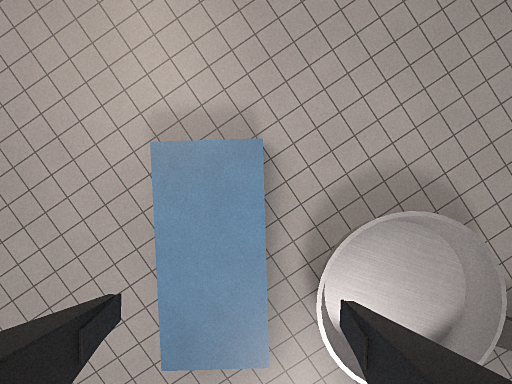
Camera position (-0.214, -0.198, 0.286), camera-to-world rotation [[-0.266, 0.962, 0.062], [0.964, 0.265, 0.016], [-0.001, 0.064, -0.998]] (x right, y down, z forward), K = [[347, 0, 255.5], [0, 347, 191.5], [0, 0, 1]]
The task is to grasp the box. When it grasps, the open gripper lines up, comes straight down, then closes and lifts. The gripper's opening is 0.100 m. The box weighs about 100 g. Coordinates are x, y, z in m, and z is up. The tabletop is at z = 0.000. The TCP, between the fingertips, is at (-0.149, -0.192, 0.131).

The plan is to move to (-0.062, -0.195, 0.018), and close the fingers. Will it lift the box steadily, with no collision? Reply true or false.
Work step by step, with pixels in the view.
Open fingertips: (147, 352) and (271, 355)
Their height above the table: 0.018 m
Way in: clear.
The fingers overlap it by 0.011 m from their tips.
Width at the pads: 0.082 m
Once gripped, the pads press on it head-on.
Weight: about 100 g
Center of mass: (213, 252), 0.083 m horizontally from the middle of where it's gripped
The pads can hold that.
Answer: true

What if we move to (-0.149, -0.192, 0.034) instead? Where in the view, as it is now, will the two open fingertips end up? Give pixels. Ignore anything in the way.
(172, 254) and (308, 258)

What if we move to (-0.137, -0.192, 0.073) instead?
(153, 288) and (311, 293)

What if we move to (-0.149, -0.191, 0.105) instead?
(142, 288) and (330, 293)

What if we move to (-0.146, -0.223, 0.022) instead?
(137, 243) and (266, 247)
